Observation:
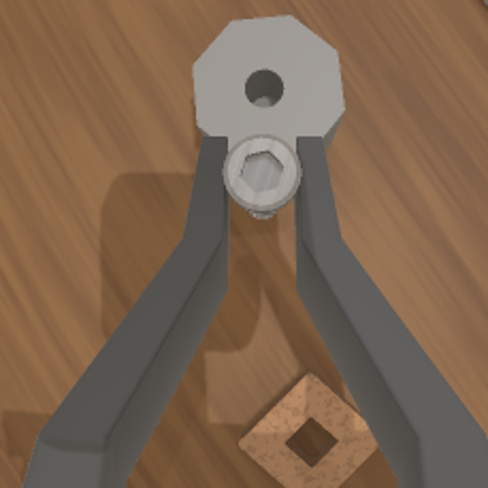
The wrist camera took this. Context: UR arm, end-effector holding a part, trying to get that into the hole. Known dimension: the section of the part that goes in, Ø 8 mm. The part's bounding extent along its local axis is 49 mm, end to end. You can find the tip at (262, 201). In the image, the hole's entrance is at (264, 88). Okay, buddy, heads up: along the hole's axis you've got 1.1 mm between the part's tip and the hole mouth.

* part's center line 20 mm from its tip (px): (262, 191)
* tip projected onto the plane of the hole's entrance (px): (262, 201)
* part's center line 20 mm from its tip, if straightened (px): (259, 193)
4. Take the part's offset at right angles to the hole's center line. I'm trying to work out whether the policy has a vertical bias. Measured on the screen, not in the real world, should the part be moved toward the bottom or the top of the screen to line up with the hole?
Top
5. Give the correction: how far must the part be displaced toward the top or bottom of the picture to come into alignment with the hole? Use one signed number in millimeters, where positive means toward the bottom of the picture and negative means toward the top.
-25 mm
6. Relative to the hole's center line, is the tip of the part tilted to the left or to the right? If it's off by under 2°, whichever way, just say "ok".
ok
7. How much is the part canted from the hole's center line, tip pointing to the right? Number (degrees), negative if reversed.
-1
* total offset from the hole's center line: 25 mm
